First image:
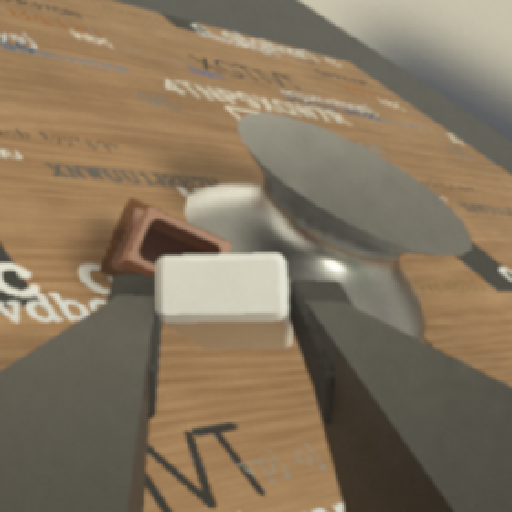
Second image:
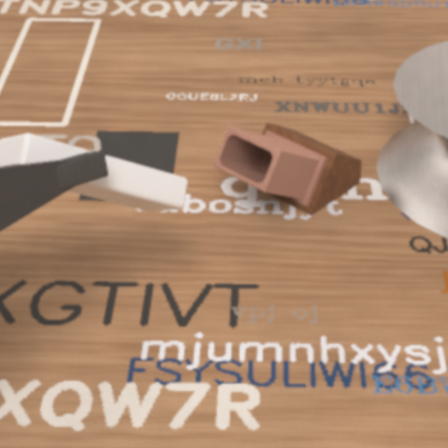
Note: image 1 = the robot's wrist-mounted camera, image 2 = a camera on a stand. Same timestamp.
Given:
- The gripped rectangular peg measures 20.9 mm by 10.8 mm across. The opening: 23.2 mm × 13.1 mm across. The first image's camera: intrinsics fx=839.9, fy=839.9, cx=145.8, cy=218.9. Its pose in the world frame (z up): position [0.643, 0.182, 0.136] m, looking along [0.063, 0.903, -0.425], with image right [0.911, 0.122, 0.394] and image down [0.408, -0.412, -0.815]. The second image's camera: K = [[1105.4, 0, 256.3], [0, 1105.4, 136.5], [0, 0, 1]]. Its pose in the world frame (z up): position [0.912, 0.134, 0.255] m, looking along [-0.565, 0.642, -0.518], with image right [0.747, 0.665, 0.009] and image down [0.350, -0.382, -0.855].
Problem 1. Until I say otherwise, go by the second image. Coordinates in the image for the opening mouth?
(245, 158)
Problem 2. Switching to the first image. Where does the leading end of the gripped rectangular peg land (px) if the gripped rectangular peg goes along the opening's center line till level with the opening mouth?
(202, 320)
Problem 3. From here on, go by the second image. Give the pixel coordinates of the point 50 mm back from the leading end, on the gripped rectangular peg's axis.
(40, 161)
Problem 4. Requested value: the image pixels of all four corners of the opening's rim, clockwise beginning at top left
(229, 132), (274, 153), (262, 185), (217, 163)
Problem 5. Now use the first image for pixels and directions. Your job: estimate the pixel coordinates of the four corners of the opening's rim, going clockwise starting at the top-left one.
(153, 215), (224, 247), (207, 288), (135, 256)
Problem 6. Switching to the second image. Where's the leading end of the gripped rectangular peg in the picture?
(169, 195)
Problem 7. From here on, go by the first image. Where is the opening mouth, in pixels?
(180, 251)
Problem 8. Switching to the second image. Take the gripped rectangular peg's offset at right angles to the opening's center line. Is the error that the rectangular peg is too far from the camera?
No
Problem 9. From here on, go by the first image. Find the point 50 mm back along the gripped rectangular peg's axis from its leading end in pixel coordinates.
(225, 296)
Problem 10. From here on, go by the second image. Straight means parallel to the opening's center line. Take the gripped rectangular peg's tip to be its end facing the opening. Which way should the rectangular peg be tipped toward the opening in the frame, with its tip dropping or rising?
rising
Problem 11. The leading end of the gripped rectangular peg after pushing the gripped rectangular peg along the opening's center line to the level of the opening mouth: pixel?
(257, 209)
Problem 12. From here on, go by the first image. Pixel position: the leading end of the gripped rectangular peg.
(244, 326)
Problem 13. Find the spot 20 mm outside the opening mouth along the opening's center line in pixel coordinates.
(191, 247)
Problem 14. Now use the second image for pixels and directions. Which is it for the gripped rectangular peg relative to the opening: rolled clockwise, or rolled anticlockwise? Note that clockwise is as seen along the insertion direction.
Anticlockwise
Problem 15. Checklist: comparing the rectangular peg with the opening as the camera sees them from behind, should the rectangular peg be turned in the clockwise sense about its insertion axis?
Yes
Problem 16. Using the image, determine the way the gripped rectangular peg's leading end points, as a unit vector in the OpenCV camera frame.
[0.76, 0.25, 0.60]
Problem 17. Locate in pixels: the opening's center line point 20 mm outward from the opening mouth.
(215, 151)
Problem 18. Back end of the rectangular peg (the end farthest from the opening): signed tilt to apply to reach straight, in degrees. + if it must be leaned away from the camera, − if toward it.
-17.6°
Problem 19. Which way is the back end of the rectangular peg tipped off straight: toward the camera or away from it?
The back end is tipped away from the camera.
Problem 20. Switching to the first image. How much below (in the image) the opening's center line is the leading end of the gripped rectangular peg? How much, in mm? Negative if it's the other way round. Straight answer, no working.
19.8
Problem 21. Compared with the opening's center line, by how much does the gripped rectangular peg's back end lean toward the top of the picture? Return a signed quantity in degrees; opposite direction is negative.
7.5
